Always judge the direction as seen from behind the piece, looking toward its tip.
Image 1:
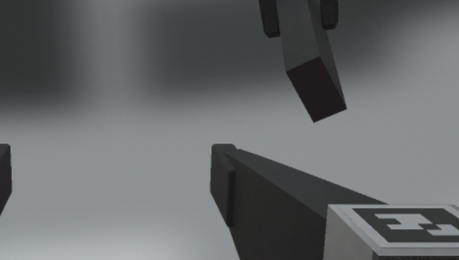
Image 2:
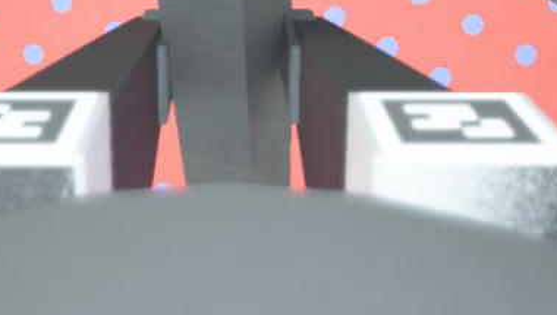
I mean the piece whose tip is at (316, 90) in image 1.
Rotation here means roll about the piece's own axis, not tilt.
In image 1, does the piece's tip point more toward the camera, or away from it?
toward
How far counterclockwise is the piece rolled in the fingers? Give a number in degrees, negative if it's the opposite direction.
-19
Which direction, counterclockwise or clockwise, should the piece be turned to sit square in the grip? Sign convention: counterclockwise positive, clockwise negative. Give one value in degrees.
19
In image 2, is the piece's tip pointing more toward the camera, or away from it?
away
